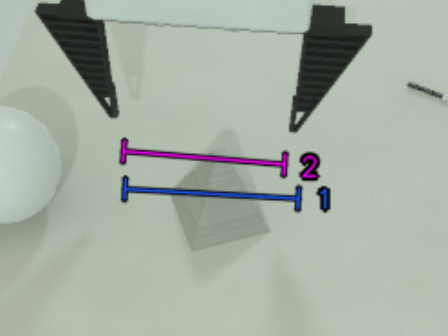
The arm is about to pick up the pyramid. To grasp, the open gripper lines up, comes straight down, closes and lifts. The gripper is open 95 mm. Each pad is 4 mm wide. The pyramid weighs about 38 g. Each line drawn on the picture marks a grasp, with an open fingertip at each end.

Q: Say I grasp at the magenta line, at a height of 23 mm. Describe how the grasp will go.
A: The fingers miss it, and close on air.
